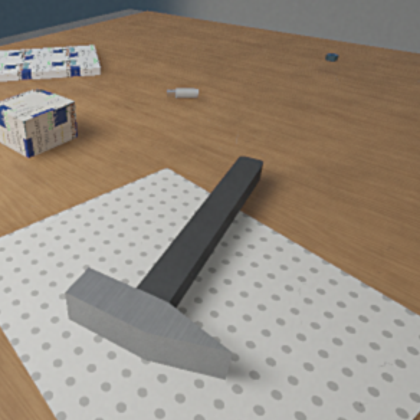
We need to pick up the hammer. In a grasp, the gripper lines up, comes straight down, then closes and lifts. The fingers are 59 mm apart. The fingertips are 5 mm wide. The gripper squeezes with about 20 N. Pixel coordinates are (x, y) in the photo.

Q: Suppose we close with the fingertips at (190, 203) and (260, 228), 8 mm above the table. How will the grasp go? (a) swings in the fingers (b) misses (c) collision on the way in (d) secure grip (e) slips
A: a
